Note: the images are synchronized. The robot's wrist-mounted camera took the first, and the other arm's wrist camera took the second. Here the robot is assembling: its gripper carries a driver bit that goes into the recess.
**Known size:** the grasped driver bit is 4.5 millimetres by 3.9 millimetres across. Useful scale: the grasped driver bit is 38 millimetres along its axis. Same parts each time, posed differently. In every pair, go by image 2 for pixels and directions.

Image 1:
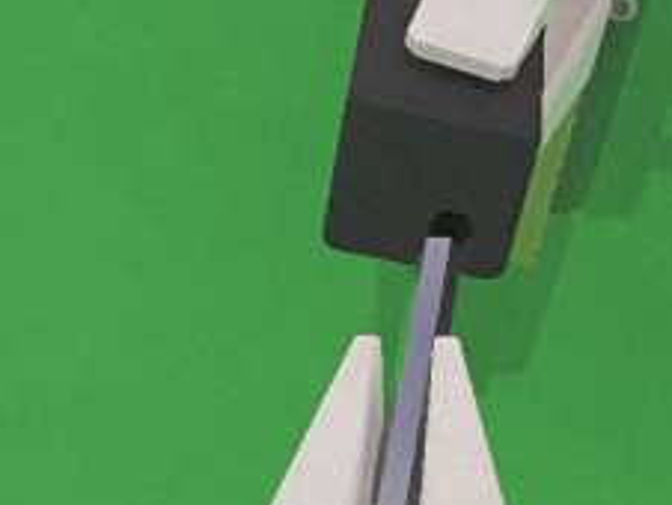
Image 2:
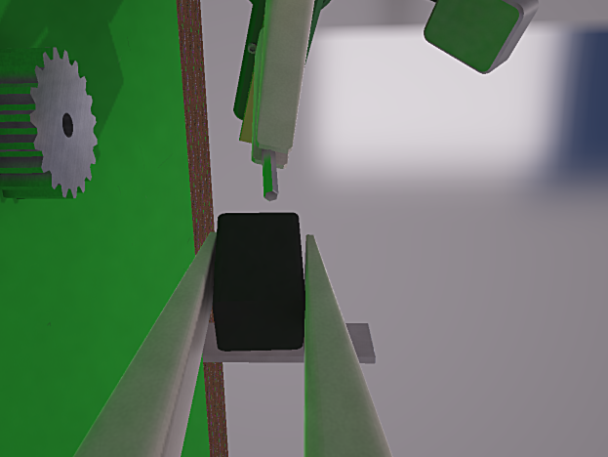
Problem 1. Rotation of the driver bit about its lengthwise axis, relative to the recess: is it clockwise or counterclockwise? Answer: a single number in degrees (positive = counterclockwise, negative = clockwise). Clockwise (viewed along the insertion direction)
12
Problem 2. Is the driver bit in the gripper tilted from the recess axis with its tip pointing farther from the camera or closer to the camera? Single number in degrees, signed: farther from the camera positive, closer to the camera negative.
-2
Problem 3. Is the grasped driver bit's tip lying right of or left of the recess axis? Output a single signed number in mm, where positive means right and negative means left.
7.6
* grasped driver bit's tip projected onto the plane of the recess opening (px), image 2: x=272, y=232

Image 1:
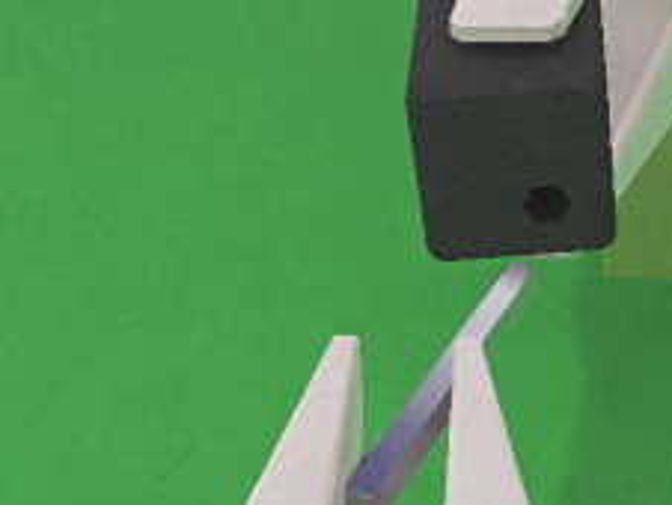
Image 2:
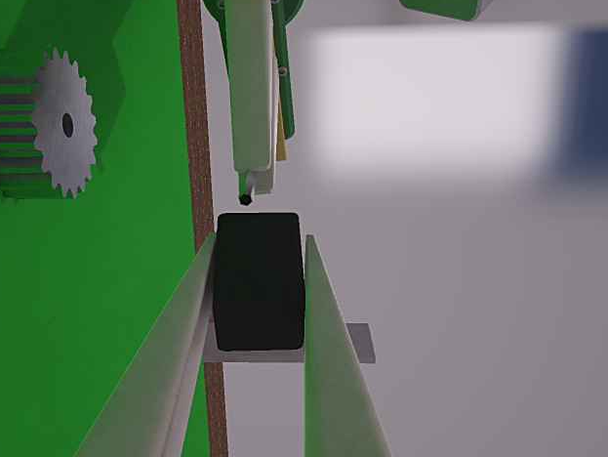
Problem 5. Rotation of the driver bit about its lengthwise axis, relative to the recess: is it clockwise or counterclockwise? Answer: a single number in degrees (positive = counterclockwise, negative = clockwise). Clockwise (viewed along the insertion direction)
-15
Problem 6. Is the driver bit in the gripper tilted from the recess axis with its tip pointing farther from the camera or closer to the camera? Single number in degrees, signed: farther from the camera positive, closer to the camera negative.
-20
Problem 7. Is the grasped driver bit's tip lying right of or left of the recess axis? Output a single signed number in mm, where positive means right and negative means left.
0.4
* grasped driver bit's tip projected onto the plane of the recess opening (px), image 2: x=245, y=235

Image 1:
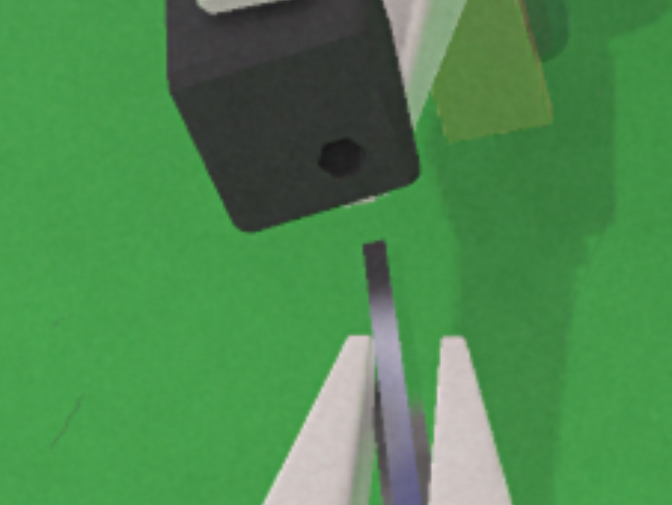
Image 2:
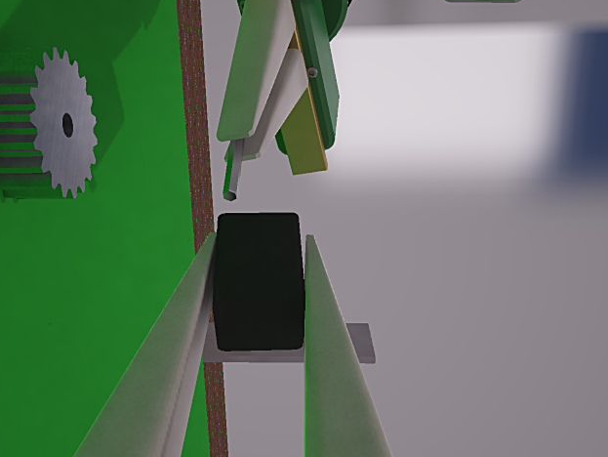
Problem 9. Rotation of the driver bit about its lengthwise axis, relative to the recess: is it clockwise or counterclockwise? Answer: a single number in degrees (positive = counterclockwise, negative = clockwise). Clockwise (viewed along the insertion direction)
-5
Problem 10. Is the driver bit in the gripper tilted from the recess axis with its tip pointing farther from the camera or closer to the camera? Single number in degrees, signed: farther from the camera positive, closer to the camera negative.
-1
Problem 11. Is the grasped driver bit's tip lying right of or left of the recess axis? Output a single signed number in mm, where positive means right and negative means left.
-4.0
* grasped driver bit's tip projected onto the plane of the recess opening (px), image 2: x=228, y=225

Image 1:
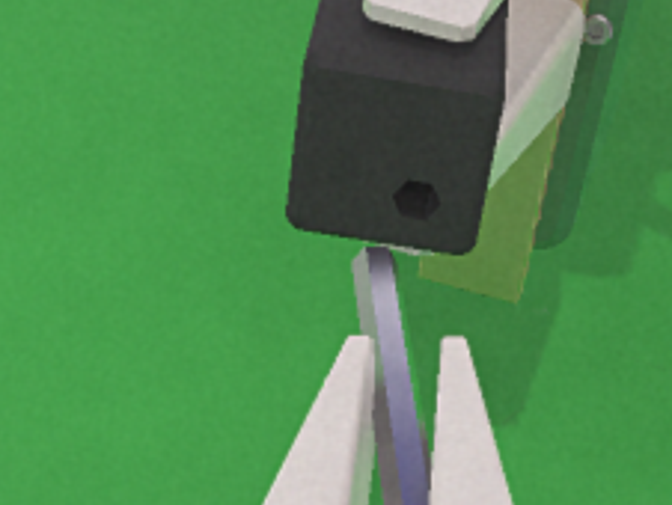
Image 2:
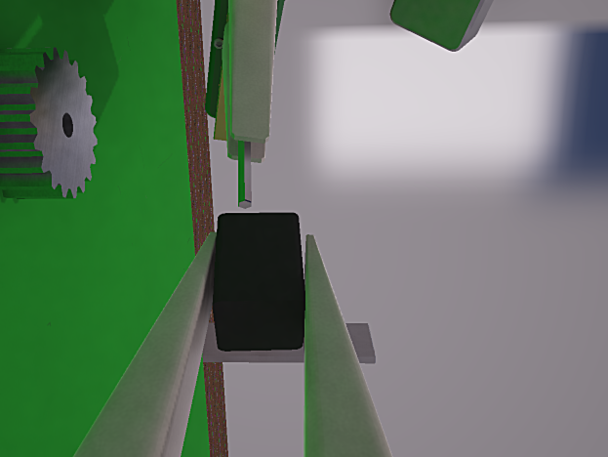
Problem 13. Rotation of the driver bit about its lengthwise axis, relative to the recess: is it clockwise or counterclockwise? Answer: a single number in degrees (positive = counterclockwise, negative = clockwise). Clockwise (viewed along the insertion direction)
1
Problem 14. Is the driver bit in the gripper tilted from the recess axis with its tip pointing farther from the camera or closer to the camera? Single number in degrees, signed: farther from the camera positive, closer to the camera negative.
9
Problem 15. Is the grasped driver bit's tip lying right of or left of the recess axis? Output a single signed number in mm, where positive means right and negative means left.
0.2
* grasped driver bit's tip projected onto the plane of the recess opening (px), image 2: x=244, y=237

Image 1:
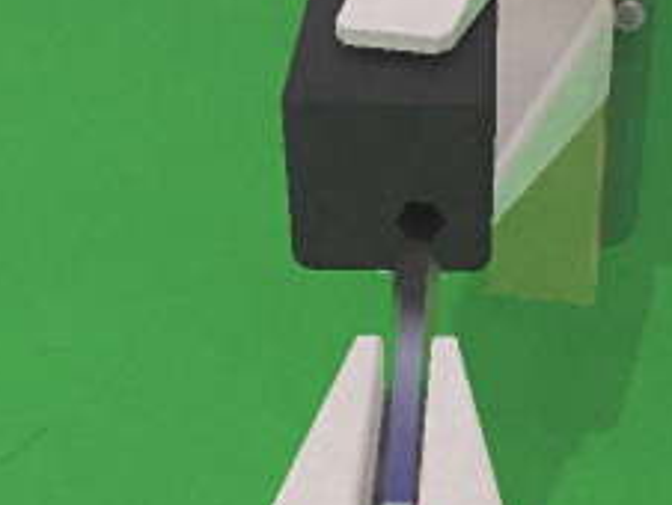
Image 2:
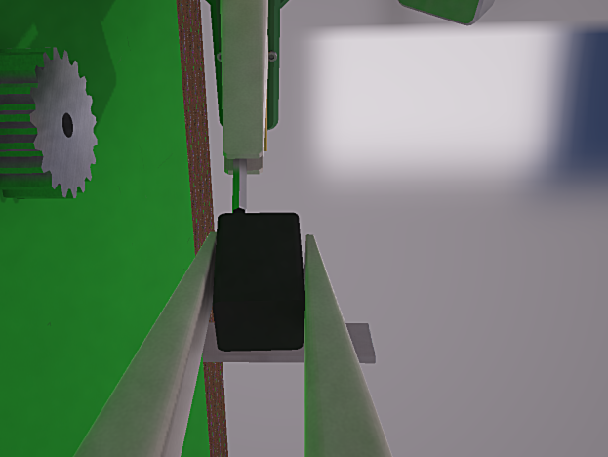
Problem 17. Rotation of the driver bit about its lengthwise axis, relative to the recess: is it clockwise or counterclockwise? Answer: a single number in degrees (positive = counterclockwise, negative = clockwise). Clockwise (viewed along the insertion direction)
0
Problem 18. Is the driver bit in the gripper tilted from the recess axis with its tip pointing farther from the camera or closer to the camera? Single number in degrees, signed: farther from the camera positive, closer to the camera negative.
1
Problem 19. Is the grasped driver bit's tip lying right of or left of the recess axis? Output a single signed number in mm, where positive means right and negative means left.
-1.3
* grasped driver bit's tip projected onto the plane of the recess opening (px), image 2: x=239, y=228
